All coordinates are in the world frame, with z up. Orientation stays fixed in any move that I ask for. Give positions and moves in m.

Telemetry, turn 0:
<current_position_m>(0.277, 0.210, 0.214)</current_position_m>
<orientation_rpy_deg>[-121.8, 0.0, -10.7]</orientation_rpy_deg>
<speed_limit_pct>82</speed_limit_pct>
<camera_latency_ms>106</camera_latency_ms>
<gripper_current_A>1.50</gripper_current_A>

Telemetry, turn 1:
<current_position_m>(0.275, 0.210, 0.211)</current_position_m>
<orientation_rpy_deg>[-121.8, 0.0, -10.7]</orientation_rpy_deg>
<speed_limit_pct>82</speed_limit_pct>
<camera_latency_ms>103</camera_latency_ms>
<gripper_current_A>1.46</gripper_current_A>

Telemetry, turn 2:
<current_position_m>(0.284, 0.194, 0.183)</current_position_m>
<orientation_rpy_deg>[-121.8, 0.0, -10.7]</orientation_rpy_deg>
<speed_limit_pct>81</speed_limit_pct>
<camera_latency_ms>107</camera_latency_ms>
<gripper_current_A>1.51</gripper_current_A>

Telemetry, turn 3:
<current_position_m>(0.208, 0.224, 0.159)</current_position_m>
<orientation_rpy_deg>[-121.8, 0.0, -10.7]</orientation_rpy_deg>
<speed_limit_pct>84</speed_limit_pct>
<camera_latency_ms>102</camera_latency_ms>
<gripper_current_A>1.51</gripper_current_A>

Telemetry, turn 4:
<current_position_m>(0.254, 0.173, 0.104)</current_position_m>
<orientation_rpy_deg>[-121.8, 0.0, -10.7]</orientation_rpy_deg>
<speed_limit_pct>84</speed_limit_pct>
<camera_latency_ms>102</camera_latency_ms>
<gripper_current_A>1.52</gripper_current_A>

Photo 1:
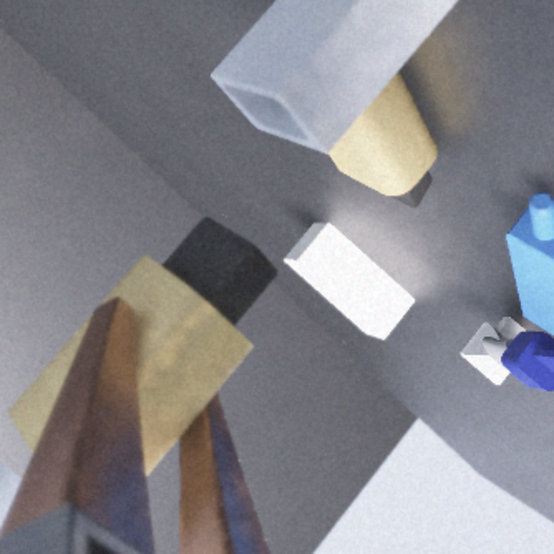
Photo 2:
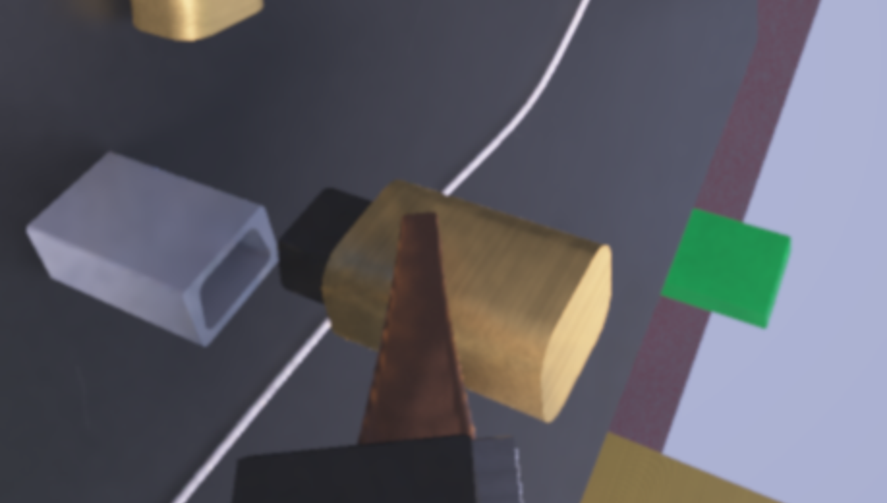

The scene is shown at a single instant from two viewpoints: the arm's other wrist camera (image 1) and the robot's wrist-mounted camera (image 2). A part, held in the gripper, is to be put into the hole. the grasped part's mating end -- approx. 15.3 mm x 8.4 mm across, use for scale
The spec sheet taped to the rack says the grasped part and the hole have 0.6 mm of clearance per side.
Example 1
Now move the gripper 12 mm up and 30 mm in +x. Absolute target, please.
(0.284, 0.173, 0.116)

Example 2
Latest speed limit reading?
84%

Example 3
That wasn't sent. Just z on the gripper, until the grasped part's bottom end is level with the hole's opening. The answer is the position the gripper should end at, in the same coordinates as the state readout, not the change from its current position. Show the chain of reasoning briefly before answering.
Now at (0.254, 0.173, 0.104)
Move by (0.000, 0.000, -0.016)
x: 0.254 + 0.000 = 0.254
y: 0.173 + 0.000 = 0.173
z: 0.104 - 0.016 = 0.088
So: (0.254, 0.173, 0.088)

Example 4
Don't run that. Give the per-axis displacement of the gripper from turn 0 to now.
(-0.023, -0.037, -0.110)
